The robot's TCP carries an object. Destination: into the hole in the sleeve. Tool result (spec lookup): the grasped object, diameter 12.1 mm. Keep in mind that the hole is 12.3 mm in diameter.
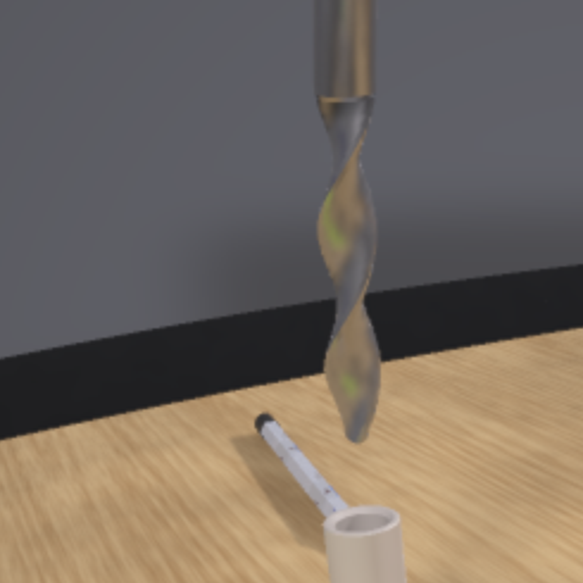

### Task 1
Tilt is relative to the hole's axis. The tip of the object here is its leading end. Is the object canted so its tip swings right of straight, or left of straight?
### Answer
Left

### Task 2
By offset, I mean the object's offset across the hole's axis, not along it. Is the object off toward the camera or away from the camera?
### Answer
away from the camera

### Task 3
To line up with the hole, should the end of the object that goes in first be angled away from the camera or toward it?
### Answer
toward
